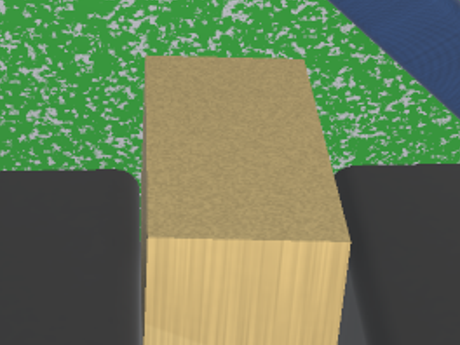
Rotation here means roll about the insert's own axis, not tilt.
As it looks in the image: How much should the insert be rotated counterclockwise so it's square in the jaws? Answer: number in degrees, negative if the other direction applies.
2
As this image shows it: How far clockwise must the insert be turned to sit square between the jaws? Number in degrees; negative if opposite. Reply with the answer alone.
-2
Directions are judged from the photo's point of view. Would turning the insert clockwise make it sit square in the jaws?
no
